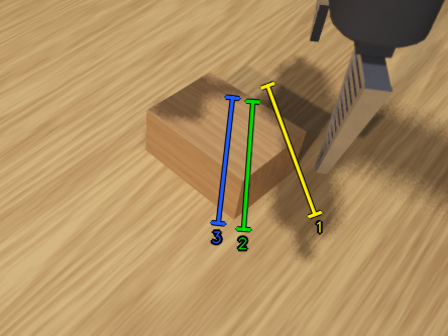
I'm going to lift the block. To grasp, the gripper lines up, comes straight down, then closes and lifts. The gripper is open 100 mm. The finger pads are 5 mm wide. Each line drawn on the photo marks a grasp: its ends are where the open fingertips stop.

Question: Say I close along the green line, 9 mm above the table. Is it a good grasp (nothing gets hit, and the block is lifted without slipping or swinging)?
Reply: No
